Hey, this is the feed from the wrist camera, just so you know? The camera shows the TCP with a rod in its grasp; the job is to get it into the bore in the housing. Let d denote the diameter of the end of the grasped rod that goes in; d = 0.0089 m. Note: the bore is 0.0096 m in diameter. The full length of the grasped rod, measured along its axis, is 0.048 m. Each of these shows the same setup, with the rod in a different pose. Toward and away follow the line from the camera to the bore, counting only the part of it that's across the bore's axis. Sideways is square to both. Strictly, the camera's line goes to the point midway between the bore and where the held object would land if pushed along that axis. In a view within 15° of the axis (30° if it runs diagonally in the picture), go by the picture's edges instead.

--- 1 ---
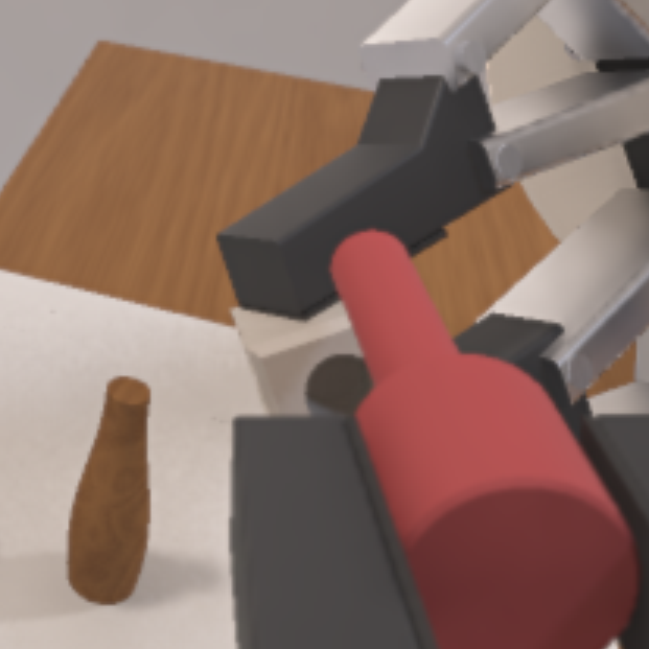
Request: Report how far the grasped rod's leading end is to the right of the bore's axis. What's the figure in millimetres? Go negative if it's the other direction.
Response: 0.9
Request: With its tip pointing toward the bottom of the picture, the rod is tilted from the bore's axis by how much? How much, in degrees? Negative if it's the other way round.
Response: -14.2
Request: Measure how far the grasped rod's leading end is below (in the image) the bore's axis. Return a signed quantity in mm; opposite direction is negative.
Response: -18.1
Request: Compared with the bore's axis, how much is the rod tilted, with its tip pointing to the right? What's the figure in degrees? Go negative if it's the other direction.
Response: 0.4
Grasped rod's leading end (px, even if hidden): (368, 263)
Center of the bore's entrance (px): (344, 393)

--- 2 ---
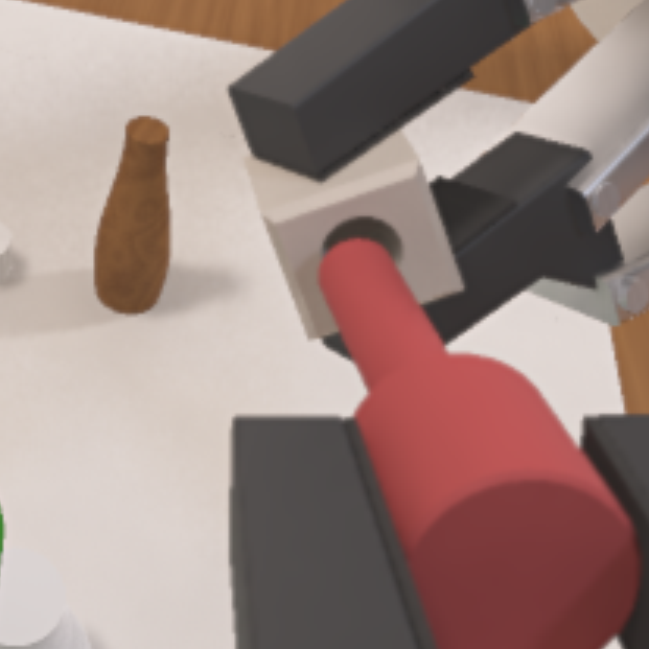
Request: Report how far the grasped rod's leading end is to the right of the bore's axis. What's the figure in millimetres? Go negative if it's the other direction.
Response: -1.6
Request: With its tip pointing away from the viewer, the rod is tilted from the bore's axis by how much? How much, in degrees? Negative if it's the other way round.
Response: 0.7
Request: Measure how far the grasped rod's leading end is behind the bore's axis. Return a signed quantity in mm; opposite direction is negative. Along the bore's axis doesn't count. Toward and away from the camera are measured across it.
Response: 0.4
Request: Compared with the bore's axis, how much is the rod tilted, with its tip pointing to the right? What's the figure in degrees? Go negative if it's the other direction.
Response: -2.7
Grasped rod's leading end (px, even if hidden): (354, 271)
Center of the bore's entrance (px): (362, 253)

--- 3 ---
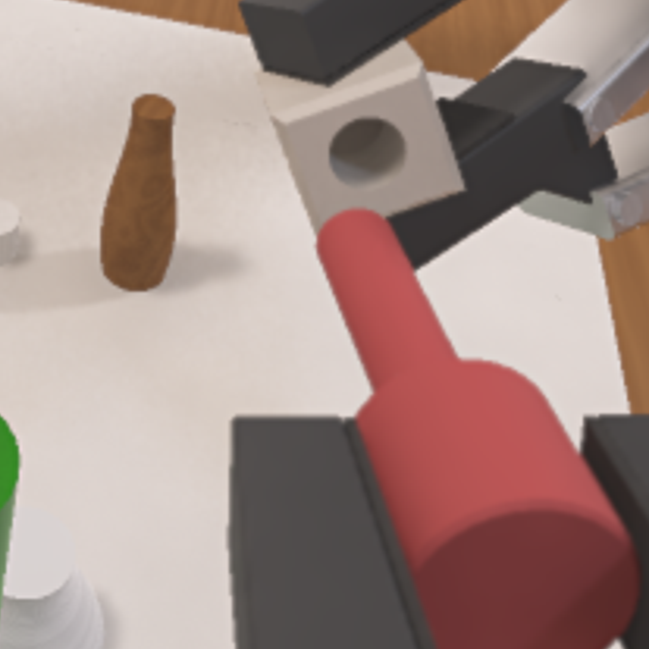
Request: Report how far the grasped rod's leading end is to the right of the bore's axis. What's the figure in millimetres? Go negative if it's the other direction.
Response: -6.1
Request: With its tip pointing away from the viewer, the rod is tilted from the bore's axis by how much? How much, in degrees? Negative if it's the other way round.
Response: -6.8
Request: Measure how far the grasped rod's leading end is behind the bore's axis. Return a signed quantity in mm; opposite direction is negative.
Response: 2.5
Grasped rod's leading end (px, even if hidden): (352, 238)
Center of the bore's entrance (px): (367, 153)

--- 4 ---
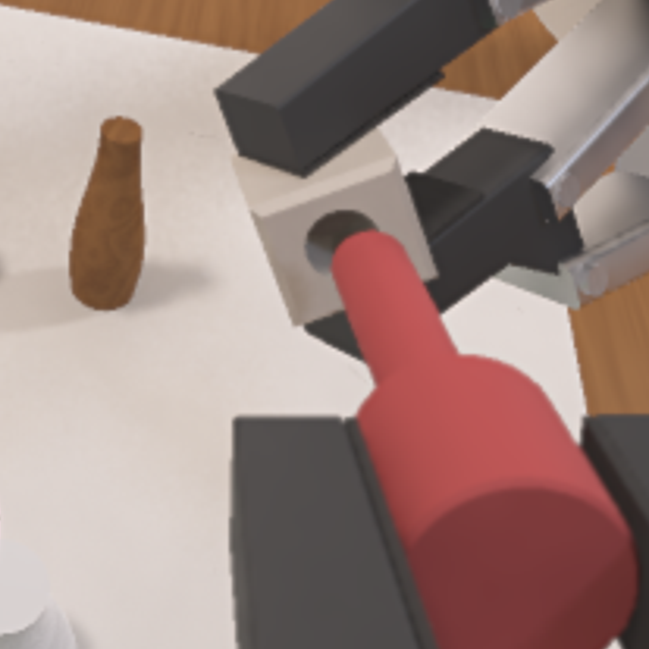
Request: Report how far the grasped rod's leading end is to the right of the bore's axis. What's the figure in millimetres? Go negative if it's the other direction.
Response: 1.7
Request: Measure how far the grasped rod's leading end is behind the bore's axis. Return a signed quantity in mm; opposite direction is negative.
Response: -3.5
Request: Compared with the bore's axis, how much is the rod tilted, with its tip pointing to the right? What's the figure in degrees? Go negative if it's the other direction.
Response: 1.7
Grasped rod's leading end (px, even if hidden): (368, 263)
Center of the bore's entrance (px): (343, 244)

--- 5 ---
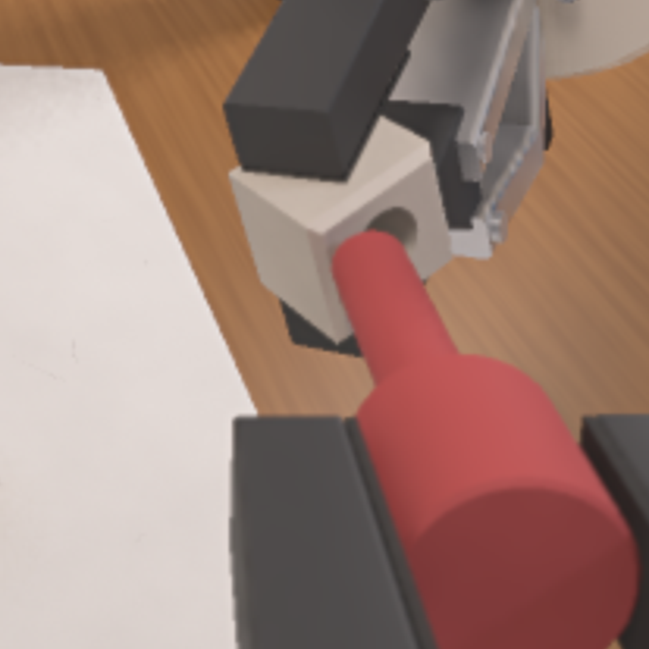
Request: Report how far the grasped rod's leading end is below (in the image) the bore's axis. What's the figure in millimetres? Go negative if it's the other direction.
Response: 3.0
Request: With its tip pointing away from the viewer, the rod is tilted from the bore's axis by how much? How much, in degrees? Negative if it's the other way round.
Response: 23.6
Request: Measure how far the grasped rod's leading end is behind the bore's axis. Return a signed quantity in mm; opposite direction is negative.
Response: -4.0
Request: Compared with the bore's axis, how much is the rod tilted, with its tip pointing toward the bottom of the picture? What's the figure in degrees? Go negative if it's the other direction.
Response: -16.8
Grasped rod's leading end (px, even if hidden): (368, 263)
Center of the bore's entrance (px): (387, 244)

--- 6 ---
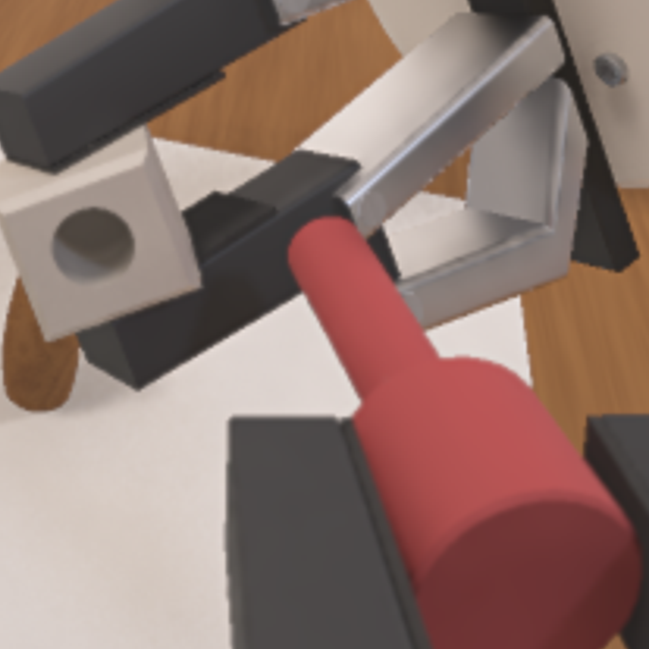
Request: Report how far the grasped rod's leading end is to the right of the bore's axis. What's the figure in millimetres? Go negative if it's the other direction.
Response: 25.4
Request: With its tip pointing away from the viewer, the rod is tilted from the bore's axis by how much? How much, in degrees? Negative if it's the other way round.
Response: -11.1
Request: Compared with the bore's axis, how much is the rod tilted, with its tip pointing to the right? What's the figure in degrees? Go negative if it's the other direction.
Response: -4.8
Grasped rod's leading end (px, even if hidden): (324, 248)
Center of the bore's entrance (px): (93, 247)

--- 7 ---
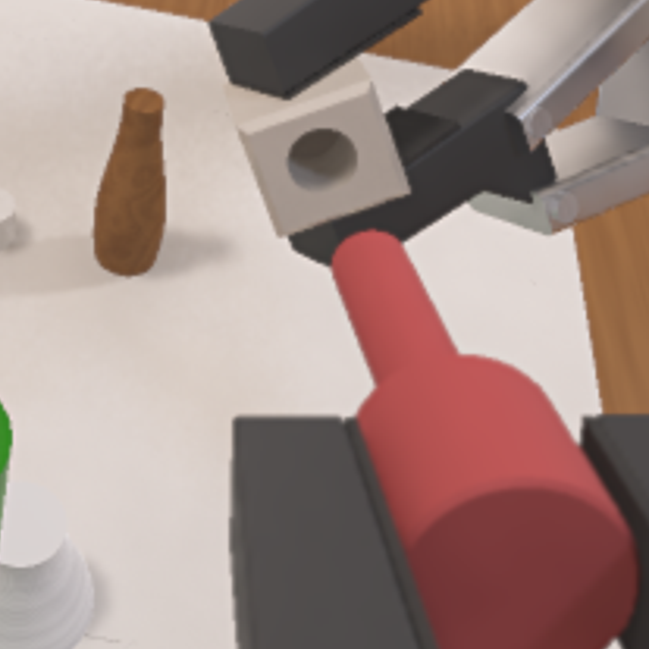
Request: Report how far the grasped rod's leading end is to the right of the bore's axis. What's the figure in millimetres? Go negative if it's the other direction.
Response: 0.0
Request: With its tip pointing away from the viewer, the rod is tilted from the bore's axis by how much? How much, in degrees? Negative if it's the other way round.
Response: 0.0
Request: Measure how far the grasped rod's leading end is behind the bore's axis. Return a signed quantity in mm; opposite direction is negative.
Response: 0.0
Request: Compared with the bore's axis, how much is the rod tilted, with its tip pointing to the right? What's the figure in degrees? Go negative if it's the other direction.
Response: 0.0
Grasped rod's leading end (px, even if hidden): (368, 263)
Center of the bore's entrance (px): (322, 161)

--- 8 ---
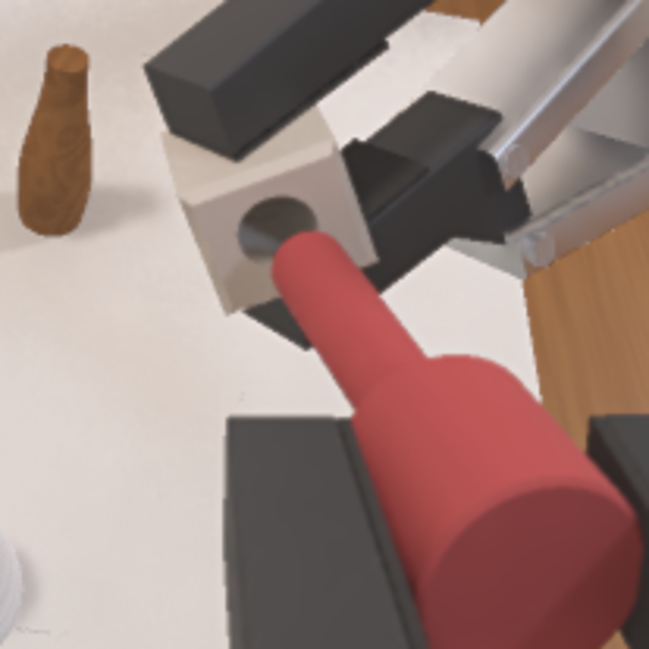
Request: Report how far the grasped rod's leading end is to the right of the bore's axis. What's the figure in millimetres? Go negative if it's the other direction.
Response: 1.6
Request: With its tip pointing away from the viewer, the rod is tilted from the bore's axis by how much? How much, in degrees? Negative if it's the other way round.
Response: 1.2
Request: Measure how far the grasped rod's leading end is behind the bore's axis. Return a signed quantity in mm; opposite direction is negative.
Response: 2.6
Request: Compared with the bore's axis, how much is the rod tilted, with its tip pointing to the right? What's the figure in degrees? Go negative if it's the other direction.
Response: -7.8
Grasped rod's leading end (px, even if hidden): (306, 263)
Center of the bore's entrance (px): (277, 232)
